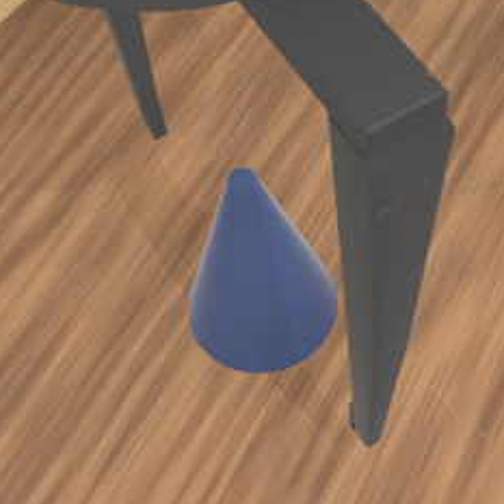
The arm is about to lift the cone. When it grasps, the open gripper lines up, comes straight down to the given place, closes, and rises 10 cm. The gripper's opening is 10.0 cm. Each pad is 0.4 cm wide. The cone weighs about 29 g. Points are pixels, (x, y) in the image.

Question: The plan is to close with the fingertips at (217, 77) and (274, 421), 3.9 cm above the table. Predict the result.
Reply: It's held firmly, and lifts cleanly.
